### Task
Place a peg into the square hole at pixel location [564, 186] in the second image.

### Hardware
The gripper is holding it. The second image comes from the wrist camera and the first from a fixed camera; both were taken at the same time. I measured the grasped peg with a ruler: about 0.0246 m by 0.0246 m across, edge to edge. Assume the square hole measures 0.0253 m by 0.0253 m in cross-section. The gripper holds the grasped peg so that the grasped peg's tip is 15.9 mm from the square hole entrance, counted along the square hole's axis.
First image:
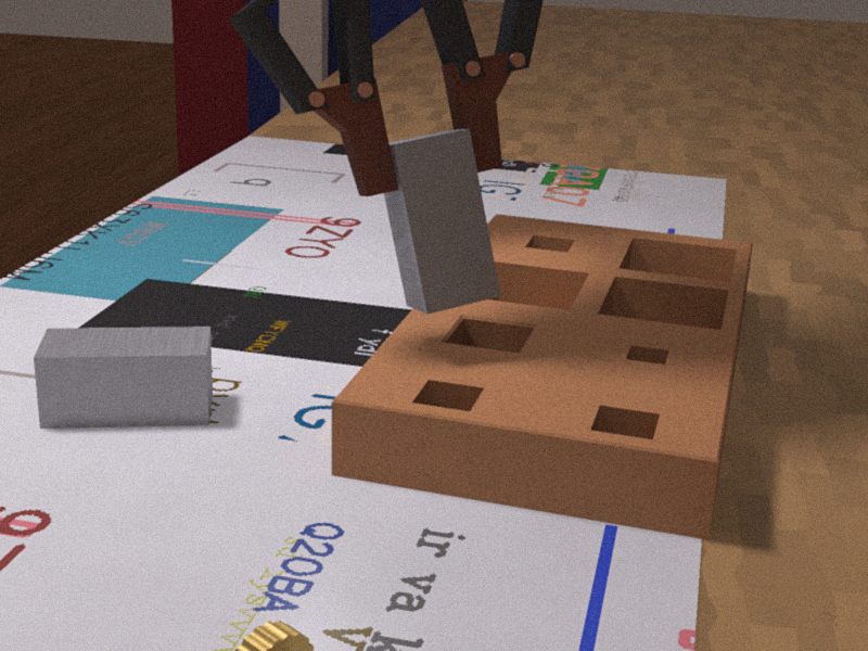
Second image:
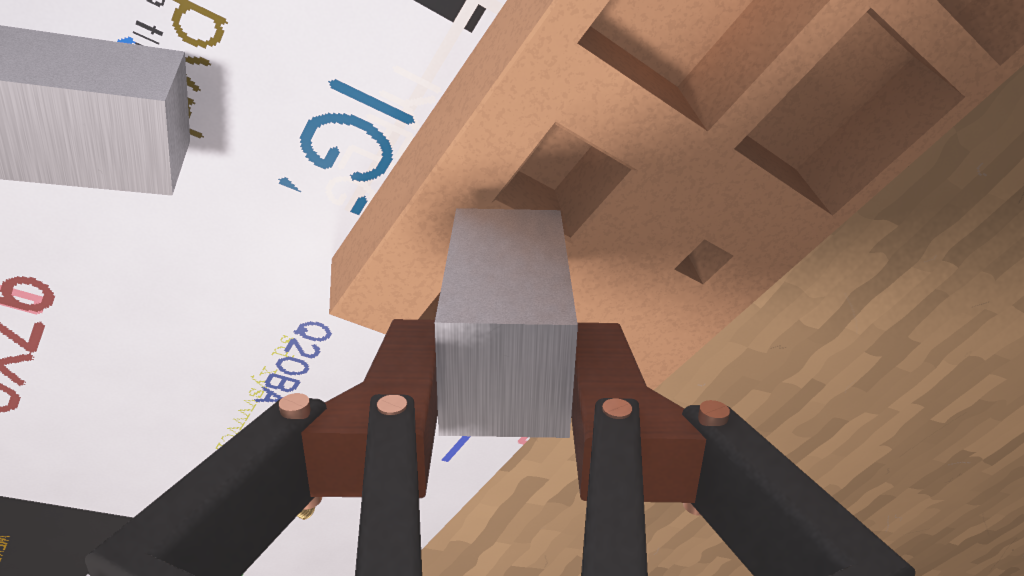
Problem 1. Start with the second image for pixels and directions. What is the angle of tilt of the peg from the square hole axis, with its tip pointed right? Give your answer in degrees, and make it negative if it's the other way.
+4.7
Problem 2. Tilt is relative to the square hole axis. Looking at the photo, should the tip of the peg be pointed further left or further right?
It should be pointed further left.
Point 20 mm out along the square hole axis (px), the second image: [581, 234]
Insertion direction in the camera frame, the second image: [-0.15, -0.67, 0.73]
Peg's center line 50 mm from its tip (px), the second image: [505, 372]
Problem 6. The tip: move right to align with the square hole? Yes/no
Yes
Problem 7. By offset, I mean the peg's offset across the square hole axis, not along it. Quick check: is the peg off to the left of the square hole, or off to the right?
It's off to the left.
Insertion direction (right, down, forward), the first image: [-0.03, 0.93, 0.37]
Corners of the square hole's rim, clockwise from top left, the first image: [463, 315], [534, 325], [518, 351], [444, 341]
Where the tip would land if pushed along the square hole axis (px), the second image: [498, 217]
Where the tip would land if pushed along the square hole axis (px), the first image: [450, 346]
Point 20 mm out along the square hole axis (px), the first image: [493, 277]
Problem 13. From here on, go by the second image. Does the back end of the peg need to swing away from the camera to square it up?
Yes
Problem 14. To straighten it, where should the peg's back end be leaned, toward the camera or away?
It should be leaned away from the camera.
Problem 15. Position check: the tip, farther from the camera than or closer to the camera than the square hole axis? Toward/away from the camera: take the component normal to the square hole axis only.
Farther
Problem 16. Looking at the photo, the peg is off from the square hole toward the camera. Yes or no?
No
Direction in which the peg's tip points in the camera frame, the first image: [0.19, 0.96, 0.18]
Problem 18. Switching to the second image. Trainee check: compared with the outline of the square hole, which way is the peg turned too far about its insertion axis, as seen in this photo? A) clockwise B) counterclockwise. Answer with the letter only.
B
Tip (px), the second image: [507, 256]
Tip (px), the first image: [452, 301]
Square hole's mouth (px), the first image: [490, 333]
